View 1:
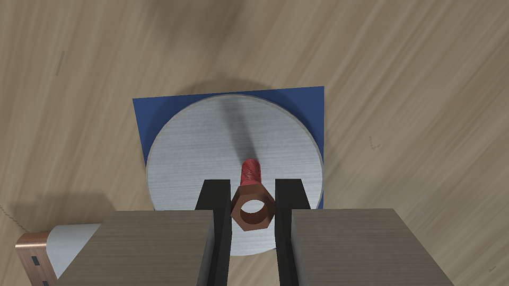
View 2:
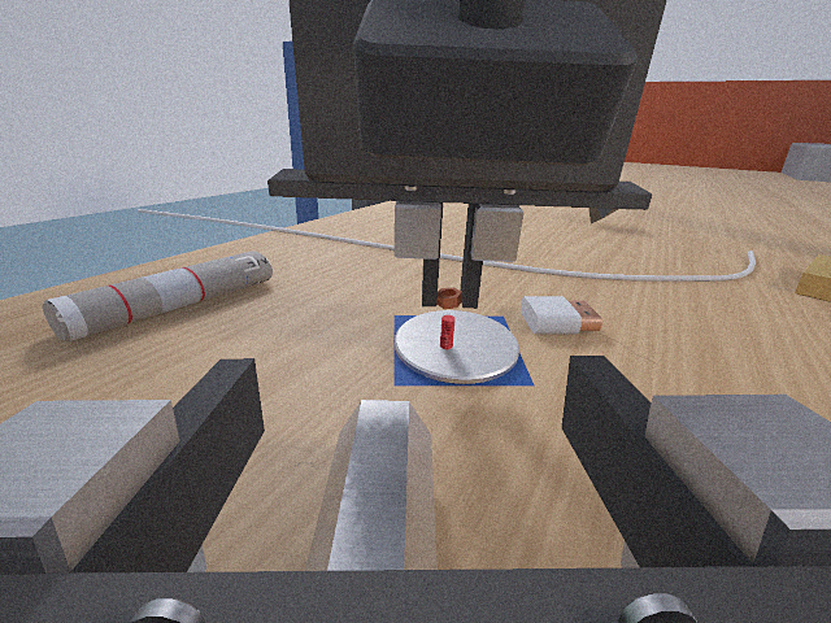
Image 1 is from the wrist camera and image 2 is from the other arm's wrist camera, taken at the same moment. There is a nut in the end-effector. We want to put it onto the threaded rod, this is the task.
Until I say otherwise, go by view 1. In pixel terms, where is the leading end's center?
[251, 201]

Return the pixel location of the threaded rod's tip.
[250, 189]

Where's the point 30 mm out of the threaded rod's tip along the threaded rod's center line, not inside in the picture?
[250, 267]

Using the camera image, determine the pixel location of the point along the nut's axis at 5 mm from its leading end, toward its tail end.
[253, 212]

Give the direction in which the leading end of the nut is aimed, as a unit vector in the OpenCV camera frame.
[-0.11, -0.32, 0.94]

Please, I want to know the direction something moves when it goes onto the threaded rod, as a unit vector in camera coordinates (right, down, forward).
[-0.01, -0.34, 0.94]

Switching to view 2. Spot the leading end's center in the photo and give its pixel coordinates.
[449, 303]

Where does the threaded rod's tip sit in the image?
[448, 317]

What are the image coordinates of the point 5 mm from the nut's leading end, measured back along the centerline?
[448, 293]

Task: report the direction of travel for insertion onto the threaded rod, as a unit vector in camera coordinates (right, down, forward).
[-0.03, 0.88, 0.48]

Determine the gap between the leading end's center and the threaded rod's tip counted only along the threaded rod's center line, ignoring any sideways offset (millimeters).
7.2 mm

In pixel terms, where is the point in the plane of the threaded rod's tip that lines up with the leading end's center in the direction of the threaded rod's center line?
[447, 318]

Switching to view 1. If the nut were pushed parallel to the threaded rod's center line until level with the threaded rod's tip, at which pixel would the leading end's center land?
[251, 187]

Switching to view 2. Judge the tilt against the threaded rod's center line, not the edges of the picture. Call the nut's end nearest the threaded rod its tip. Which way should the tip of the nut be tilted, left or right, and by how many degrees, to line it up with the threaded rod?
Left, 6 degrees

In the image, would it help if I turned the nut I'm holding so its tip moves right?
No
